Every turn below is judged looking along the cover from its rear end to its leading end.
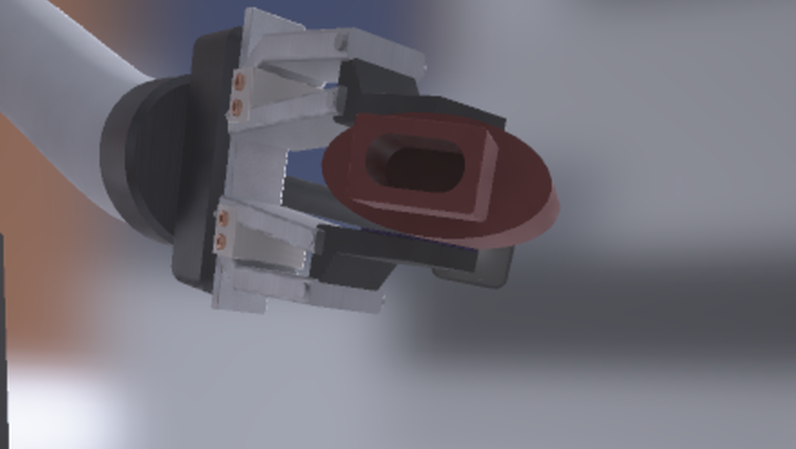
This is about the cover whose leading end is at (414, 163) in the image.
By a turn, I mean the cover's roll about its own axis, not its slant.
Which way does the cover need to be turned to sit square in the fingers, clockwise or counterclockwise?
counterclockwise
